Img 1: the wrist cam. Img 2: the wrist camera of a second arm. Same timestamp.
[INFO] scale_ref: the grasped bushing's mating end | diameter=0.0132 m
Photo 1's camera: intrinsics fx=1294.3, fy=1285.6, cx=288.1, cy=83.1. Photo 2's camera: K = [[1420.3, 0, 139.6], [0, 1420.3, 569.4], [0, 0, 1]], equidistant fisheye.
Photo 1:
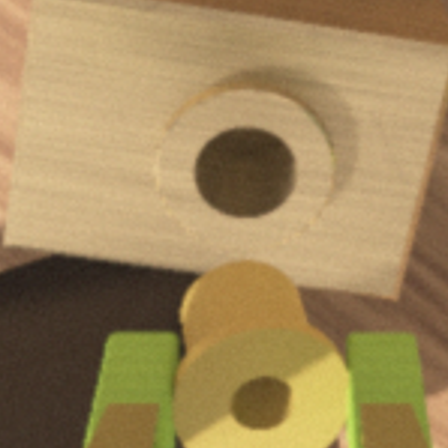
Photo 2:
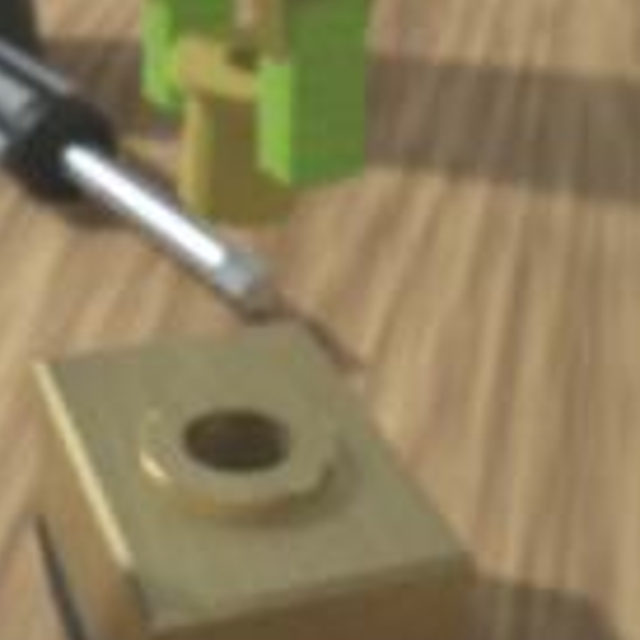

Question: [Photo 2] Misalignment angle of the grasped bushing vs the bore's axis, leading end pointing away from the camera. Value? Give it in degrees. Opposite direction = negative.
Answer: 6

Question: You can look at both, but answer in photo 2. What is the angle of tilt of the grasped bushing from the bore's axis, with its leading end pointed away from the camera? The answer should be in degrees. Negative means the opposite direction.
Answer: 6
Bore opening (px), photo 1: (245, 173)
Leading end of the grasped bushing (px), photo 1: (241, 311)
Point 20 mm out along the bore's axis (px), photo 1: (247, 250)
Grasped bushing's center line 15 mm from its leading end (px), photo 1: (260, 393)
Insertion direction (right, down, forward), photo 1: [-0.04, -0.40, 0.92]
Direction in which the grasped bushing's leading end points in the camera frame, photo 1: [-0.16, -0.39, 0.91]
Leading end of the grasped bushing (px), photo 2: (240, 196)
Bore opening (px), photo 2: (237, 440)
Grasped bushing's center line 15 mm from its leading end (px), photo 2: (254, 75)
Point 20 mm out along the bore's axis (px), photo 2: (243, 297)
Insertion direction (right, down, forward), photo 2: [0.01, 0.76, 0.65]
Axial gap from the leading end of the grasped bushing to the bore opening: 32.5 mm
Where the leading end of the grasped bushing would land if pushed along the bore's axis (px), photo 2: (231, 437)
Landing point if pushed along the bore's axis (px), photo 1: (240, 176)
